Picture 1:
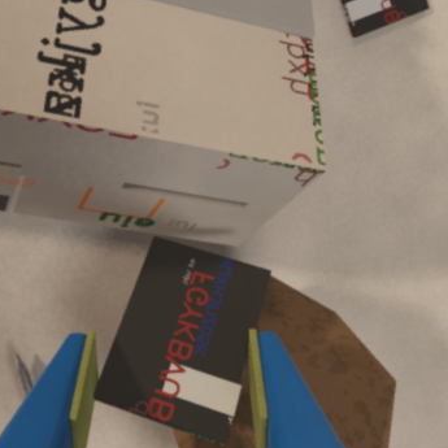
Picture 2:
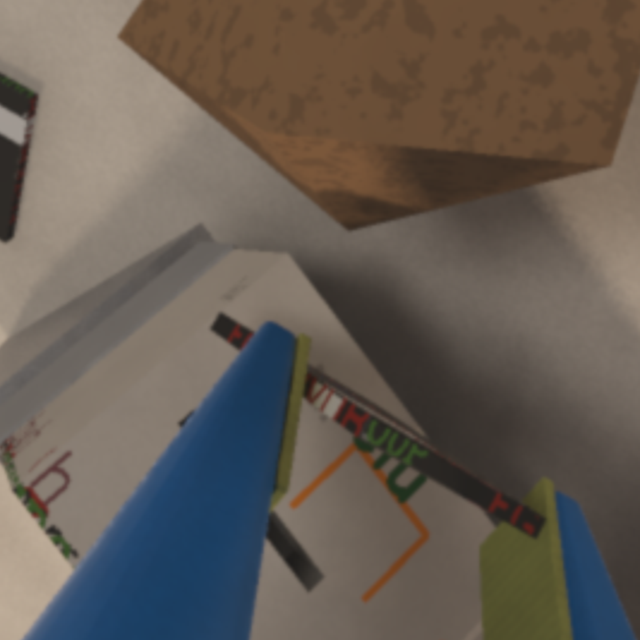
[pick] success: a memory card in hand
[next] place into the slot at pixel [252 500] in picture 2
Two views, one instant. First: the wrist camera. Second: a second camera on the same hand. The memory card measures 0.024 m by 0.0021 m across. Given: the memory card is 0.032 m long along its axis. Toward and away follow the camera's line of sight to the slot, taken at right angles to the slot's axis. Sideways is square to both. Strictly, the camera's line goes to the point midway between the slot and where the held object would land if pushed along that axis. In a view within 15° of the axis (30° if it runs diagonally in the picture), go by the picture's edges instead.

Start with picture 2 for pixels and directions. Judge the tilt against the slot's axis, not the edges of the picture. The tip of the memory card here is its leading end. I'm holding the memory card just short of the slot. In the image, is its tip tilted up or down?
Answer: Up
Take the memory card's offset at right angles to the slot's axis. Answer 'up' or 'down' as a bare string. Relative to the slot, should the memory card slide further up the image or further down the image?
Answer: down
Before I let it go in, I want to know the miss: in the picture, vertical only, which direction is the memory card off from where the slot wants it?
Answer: Up
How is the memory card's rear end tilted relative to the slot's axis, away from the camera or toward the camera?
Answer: Away
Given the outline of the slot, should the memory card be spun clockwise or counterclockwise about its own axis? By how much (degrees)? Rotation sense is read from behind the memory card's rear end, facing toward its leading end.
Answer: 21 degrees clockwise
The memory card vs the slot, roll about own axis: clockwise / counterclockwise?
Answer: Counterclockwise
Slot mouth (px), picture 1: (186, 196)
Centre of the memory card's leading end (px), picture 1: (211, 254)
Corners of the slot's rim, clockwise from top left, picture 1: (124, 182), (250, 203), (244, 208), (121, 188)
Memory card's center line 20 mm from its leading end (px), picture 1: (180, 353)
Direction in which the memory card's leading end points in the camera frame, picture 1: [0.31, -0.75, 0.58]
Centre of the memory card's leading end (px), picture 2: (295, 367)
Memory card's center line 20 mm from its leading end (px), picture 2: (388, 432)
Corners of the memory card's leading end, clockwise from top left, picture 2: (219, 310), (375, 403), (365, 420), (208, 328)
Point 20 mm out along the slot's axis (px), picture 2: (300, 542)
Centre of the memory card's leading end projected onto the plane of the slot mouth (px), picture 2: (281, 362)
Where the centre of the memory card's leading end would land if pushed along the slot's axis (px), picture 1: (211, 226)
